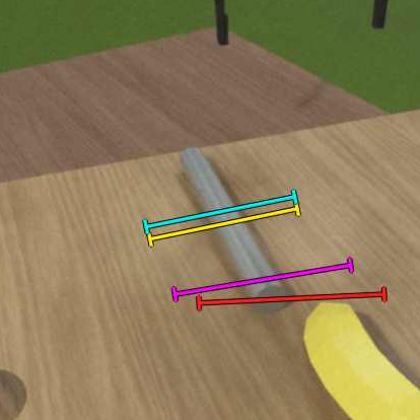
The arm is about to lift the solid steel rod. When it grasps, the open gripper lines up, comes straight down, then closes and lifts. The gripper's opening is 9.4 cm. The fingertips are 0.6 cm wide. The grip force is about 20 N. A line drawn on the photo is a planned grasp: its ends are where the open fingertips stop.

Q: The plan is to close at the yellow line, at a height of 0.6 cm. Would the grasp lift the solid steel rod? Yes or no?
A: Yes
